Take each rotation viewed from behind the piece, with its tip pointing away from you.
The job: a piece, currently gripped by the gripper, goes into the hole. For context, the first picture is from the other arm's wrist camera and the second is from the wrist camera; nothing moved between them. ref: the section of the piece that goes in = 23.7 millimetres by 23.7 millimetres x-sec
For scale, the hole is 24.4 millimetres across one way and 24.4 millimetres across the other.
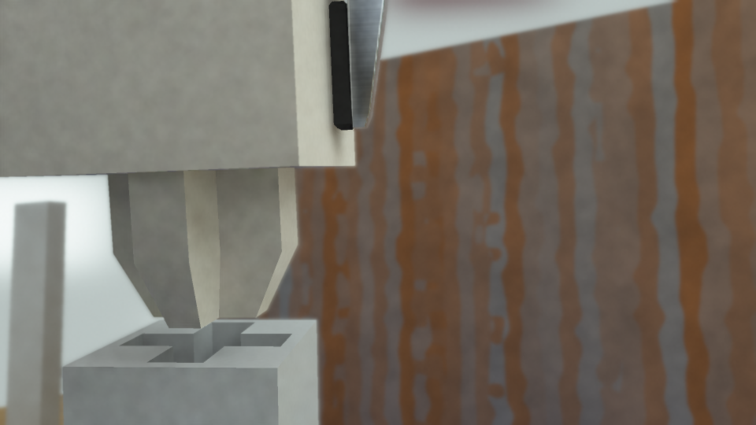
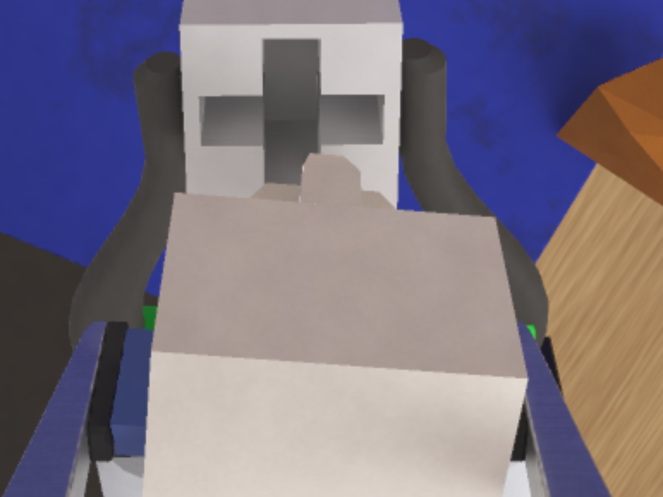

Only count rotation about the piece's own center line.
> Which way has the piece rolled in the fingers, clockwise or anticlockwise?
clockwise
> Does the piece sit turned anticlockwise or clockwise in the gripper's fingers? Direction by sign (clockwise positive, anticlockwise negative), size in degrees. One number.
+5.5
